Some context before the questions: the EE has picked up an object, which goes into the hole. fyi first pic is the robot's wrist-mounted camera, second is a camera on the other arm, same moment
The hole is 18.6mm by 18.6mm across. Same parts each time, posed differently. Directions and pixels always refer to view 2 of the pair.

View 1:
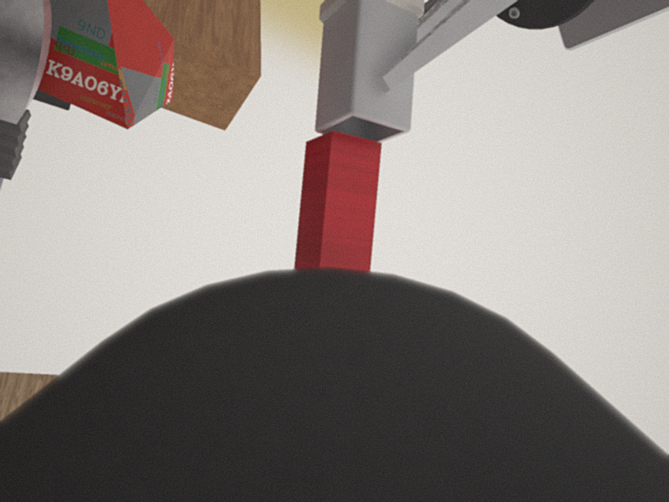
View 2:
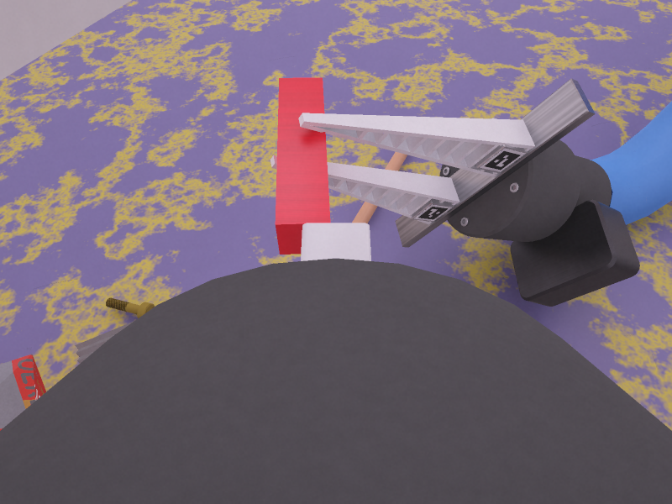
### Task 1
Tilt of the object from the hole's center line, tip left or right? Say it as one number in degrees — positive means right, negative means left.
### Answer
3

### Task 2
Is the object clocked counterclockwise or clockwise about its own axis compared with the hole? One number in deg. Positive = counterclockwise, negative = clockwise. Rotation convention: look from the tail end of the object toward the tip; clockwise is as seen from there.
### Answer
1

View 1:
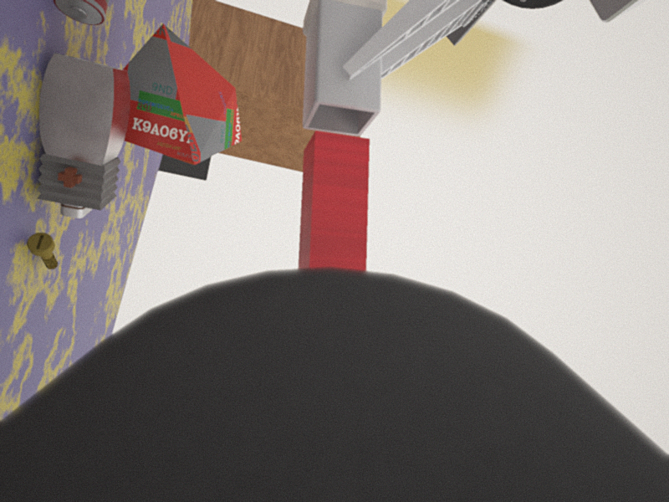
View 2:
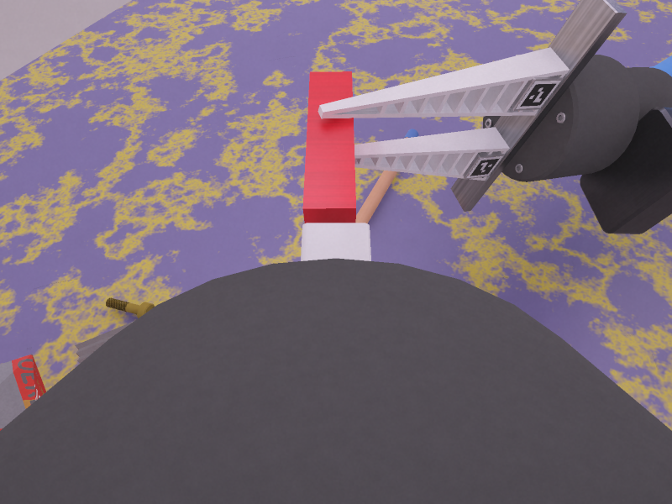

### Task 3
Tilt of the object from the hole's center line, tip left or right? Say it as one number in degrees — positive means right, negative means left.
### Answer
0

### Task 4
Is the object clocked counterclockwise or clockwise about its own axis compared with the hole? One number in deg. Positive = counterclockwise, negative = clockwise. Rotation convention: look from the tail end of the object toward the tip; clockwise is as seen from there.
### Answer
-1

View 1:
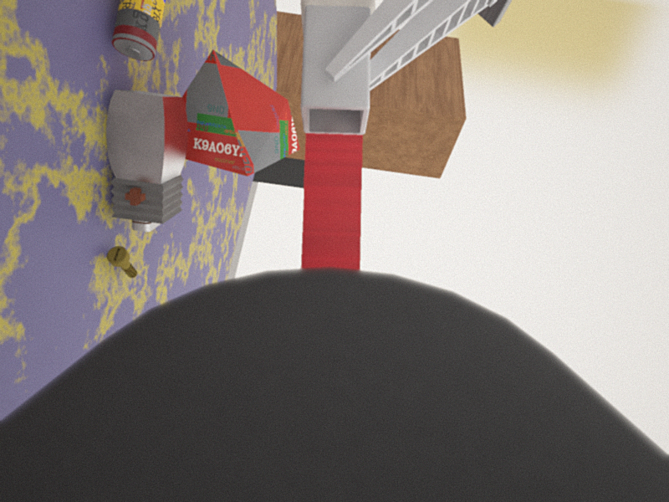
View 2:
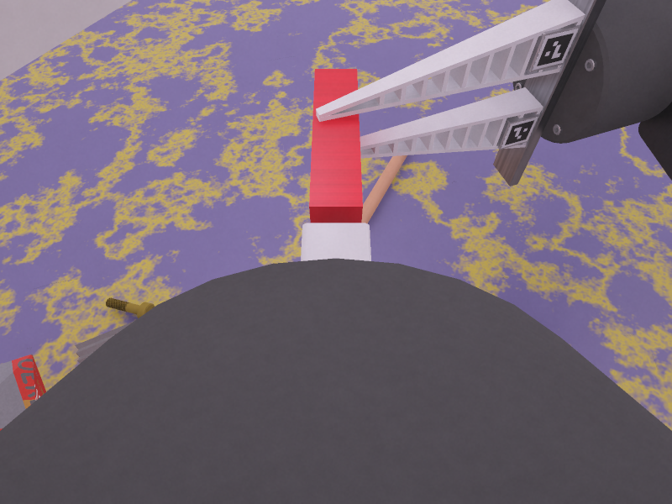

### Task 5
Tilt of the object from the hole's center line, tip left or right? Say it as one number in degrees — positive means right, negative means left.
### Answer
0

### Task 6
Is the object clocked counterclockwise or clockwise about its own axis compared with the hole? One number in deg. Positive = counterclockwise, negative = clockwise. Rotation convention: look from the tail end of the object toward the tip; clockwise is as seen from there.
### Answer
0
